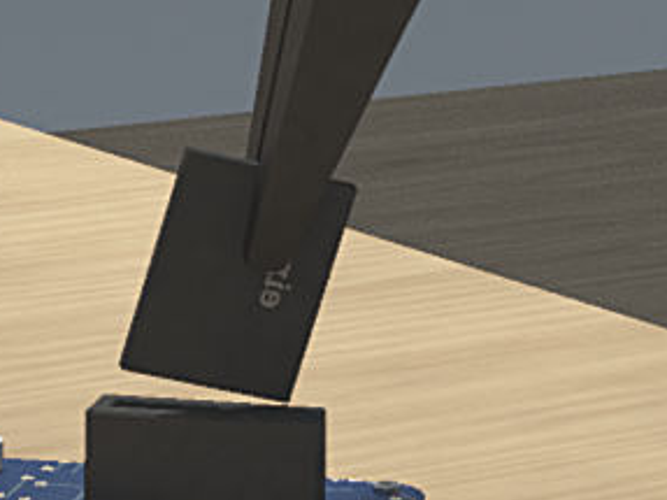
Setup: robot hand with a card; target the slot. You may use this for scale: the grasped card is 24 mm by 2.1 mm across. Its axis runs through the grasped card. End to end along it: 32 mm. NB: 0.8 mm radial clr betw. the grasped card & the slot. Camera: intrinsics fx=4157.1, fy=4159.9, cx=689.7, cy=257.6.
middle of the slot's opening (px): (206, 408)
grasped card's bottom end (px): (204, 385)
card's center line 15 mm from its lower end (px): (235, 283)
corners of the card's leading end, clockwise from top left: (118, 364), (285, 399), (288, 404), (120, 370)
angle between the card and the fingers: 0 deg
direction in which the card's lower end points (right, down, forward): [-0.31, 0.92, 0.25]
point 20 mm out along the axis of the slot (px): (207, 264)
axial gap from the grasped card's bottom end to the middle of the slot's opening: 3.2 mm
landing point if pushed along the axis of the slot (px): (203, 408)

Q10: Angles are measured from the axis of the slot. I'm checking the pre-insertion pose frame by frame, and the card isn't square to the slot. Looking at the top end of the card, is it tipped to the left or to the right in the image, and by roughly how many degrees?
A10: To the right, about 16°

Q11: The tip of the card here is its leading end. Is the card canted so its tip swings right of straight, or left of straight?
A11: Left

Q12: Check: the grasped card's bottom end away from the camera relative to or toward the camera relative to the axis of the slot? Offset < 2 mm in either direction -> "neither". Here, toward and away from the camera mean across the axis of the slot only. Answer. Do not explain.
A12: neither

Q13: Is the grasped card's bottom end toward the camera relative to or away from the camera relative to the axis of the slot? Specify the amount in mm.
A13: away, 0.1 mm

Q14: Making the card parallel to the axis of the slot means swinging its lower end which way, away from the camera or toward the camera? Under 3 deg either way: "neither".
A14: toward

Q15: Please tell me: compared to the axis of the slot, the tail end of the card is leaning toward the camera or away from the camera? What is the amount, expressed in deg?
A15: toward, 5 deg

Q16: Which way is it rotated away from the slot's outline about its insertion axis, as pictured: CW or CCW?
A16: CCW

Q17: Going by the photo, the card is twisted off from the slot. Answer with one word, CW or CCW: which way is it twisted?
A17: CCW
